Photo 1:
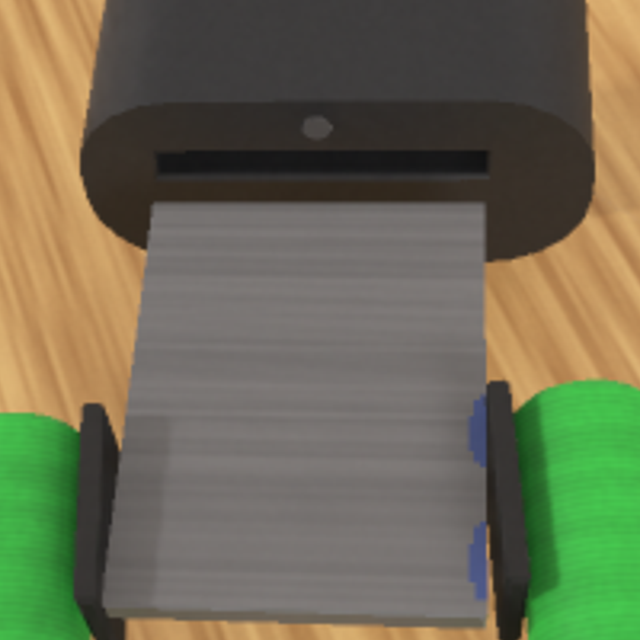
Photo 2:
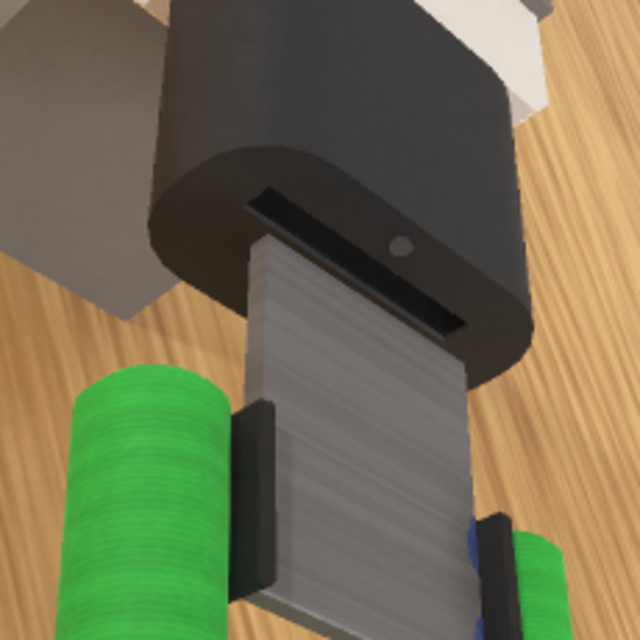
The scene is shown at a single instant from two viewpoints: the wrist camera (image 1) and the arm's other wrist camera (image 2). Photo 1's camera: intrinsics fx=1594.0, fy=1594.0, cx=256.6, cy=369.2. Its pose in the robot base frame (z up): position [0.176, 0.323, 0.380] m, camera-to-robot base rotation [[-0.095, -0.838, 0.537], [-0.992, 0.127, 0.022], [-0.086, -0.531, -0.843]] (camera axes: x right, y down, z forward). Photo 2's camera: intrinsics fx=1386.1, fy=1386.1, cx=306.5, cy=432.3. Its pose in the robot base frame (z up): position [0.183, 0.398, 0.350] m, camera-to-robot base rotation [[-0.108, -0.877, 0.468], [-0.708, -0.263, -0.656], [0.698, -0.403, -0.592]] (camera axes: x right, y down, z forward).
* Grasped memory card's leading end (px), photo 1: [317, 209]
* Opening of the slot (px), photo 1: [320, 165]
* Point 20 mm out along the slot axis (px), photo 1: [305, 396]
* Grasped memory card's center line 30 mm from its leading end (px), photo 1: [294, 588]
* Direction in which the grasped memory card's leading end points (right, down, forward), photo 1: [0.07, -0.85, 0.53]
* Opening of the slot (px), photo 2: [362, 269]
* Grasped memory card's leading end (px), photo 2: [363, 306]
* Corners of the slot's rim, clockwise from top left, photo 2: [246, 206], [269, 189], [467, 326], [444, 339]
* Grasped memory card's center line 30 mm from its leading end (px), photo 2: [368, 624]
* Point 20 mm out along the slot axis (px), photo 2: [366, 462]
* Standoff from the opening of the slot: 4 mm
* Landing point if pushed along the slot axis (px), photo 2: [362, 270]
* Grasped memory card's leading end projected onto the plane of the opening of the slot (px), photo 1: [320, 166]
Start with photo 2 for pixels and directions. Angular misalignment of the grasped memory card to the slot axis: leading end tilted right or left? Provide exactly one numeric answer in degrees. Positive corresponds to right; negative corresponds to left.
0
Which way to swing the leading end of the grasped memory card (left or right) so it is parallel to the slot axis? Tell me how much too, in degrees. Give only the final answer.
0°
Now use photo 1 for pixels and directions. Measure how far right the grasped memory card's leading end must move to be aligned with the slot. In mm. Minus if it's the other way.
0
